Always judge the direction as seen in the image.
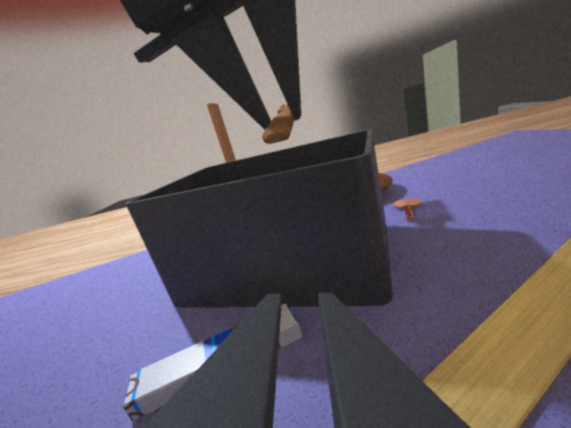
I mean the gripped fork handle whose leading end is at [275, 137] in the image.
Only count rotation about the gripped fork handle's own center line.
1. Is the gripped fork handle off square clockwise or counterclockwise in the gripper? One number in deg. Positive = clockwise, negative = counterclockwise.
11
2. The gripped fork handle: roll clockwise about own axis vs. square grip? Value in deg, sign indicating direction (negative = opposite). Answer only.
11
